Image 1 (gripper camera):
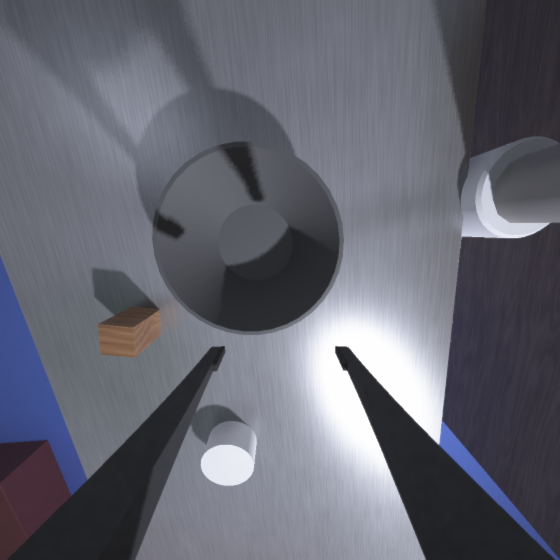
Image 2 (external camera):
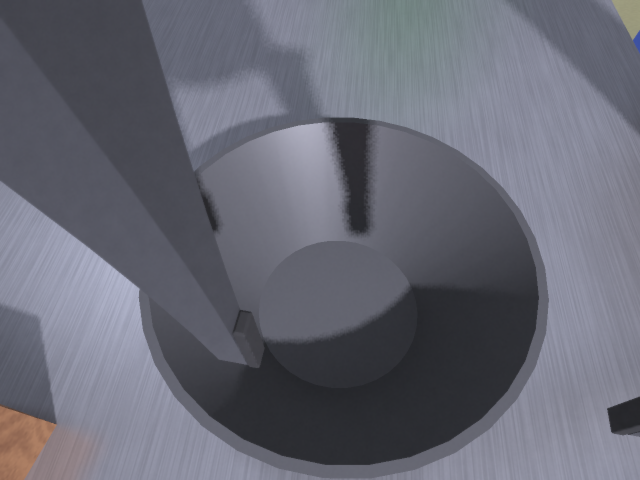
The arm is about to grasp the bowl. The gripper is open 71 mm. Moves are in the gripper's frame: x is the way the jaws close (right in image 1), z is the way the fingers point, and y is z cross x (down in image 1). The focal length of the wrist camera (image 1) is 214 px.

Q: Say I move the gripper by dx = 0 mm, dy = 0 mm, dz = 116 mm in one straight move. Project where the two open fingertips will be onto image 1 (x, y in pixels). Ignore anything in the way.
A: [249, 295] and [309, 295]

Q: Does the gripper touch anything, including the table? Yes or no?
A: Yes

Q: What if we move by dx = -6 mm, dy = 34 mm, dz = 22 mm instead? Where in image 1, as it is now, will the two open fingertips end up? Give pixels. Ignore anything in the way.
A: [227, 372] and [317, 372]

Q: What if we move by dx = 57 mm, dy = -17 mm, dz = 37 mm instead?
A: [306, 304] and [395, 304]

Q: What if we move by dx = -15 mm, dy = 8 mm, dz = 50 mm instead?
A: [222, 326] and [302, 326]

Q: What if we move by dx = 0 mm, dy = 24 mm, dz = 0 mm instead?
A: [227, 381] and [332, 380]

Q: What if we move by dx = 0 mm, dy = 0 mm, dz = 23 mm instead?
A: [232, 332] and [326, 332]

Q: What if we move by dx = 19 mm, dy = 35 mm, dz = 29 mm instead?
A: [259, 368] and [346, 368]

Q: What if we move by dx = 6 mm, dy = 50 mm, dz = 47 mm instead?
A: [247, 369] and [324, 369]

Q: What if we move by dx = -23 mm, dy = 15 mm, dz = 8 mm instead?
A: [196, 362] and [297, 362]
